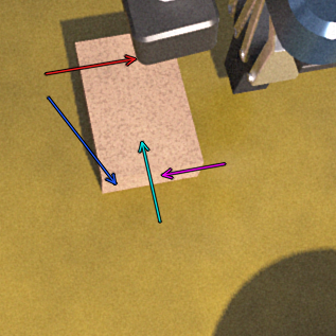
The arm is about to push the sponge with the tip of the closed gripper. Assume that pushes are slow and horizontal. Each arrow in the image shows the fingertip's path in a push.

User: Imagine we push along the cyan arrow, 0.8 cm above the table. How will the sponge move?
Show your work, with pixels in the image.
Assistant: The push goes from [159, 221] to [142, 142].
In the image, it goes mostly up.
The center of mass is at [136, 109].
The push's line passes through the center of mass.
Pushing up, through the center of mass, slides it with almost no turn.
Answer: It slides along with almost no turn.
